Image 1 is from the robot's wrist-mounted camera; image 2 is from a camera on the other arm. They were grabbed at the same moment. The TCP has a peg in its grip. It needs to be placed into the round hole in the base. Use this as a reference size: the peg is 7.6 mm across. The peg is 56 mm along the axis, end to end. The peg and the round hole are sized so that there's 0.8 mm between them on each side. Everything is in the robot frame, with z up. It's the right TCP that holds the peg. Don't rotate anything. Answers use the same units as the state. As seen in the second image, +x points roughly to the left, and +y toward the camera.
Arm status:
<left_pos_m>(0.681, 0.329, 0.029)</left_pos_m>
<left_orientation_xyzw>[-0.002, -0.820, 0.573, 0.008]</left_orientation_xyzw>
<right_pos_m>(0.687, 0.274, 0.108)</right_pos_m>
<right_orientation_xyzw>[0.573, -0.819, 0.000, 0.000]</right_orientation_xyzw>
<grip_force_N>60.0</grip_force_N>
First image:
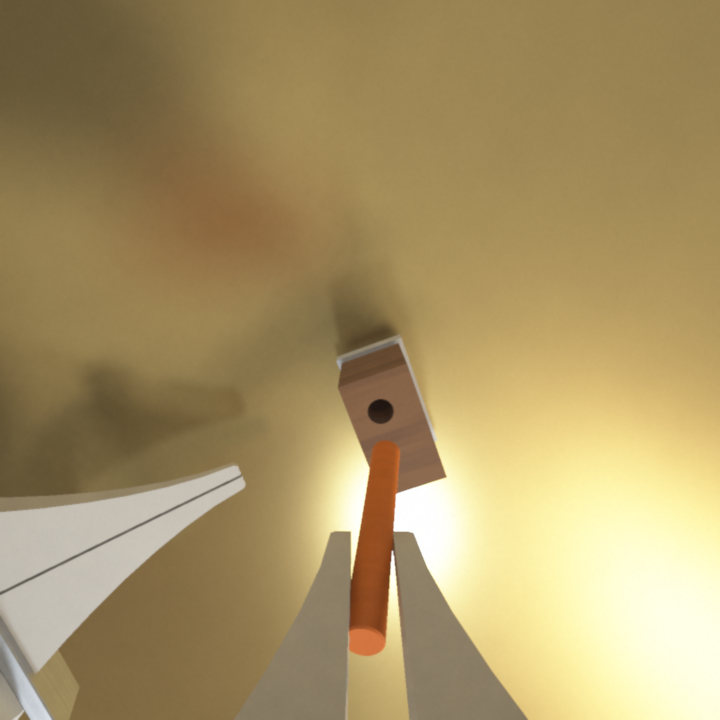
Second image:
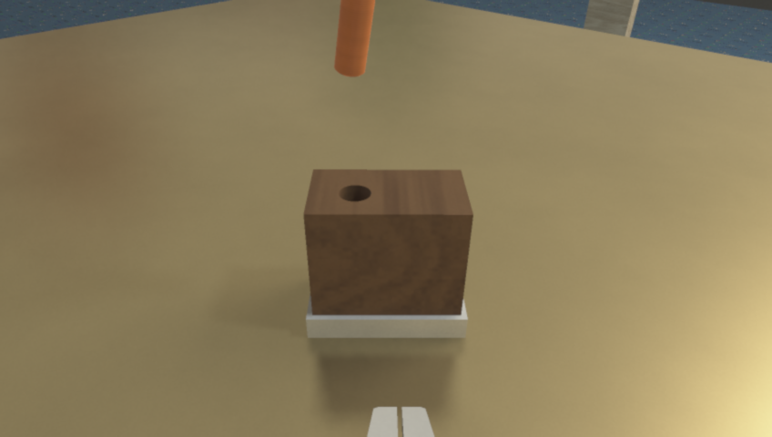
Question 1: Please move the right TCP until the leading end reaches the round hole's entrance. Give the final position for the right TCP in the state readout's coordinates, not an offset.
(0.686, 0.274, 0.073)

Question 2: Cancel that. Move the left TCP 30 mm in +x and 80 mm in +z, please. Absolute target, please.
(0.711, 0.329, 0.109)
